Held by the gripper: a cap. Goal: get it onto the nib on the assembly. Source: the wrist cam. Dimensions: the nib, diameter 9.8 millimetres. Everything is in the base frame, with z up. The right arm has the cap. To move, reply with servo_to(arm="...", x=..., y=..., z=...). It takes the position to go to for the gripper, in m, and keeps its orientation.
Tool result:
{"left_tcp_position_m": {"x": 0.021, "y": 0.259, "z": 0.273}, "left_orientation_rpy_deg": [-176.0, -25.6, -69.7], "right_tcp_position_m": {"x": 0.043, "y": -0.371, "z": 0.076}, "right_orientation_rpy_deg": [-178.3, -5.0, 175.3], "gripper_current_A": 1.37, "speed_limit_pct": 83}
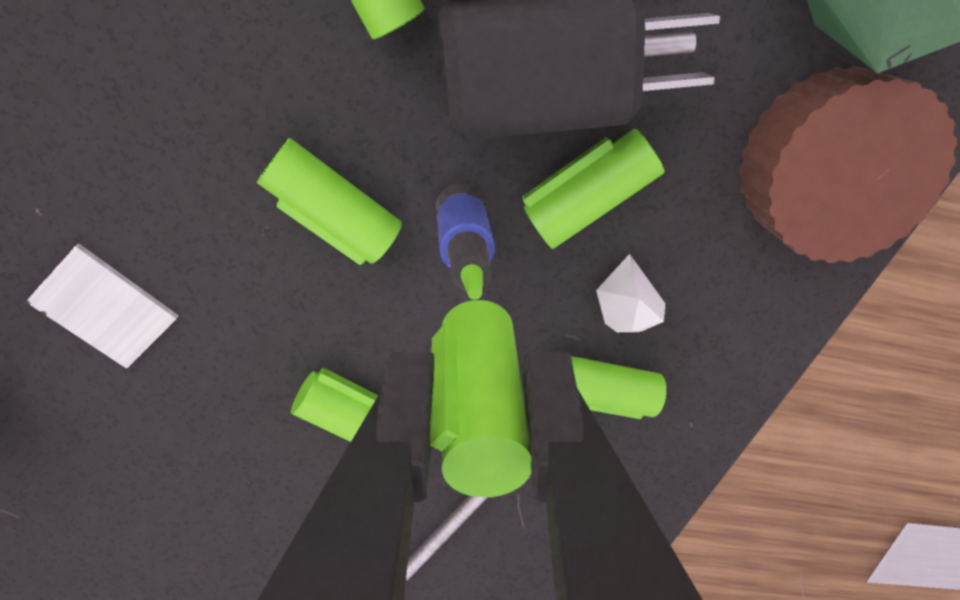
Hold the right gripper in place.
servo_to(arm="right", x=0.043, y=-0.371, z=0.076)
